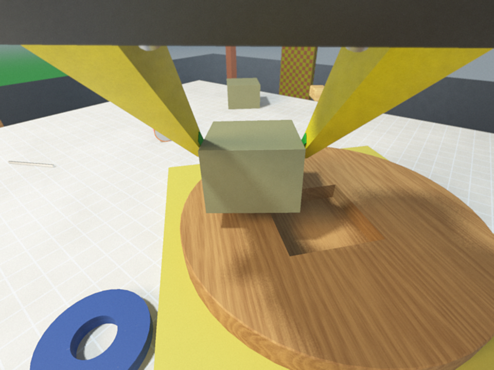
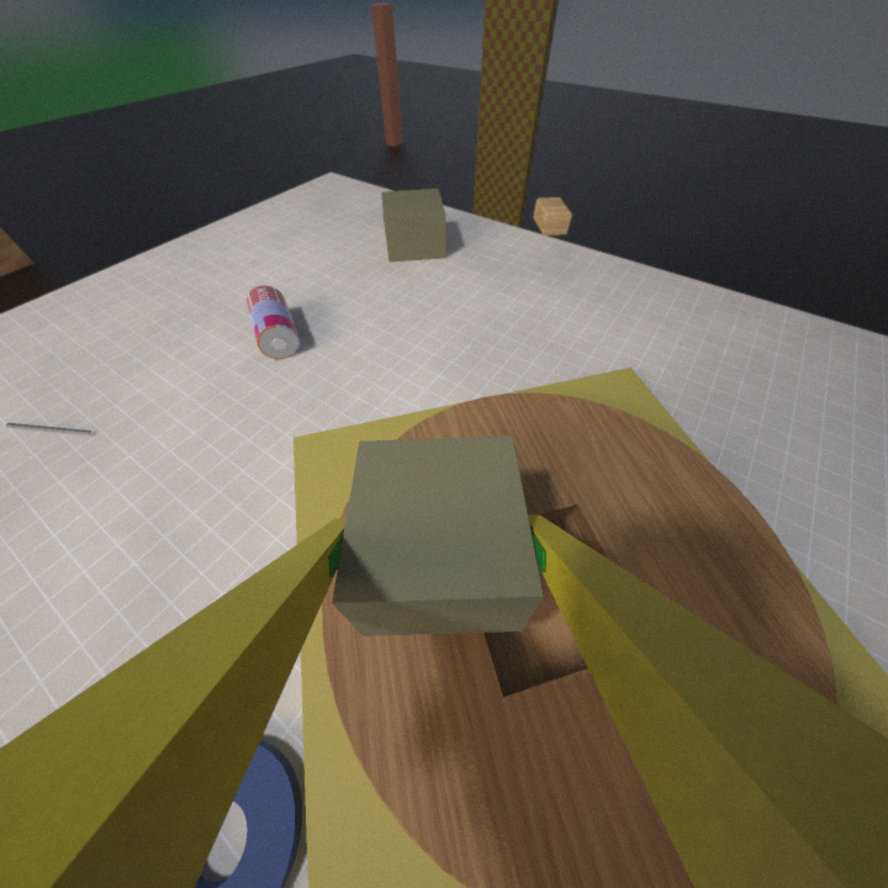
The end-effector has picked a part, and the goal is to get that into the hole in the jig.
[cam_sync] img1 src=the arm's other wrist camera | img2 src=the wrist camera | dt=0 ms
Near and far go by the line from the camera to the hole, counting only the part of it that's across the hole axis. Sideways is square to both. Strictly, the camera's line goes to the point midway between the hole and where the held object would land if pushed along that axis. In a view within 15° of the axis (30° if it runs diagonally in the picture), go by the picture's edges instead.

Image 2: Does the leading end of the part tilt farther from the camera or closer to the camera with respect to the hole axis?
Closer

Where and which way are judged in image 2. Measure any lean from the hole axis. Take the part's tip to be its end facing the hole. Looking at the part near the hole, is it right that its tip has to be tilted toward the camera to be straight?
No

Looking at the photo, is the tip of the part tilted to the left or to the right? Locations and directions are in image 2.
To the right.

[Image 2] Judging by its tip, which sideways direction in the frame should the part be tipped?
Left

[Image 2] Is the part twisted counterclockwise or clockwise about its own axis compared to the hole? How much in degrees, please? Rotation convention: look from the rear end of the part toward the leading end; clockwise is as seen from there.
Clockwise, 14°
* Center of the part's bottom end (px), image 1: [253, 189]
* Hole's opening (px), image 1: [316, 214]
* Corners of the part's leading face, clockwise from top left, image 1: [217, 171], [289, 170], [299, 212], [206, 213]
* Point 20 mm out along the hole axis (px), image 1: [321, 187]
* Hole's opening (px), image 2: [546, 586]
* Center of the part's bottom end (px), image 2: [441, 556]
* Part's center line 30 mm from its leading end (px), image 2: [437, 516]
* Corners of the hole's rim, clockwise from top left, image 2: [454, 536], [578, 503], [654, 645], [503, 697]
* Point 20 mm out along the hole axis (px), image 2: [560, 571]
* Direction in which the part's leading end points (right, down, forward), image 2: [0.03, 0.64, 0.77]
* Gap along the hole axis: 12.4 mm
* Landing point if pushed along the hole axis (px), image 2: [441, 566]
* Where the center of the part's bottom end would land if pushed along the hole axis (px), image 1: [252, 205]
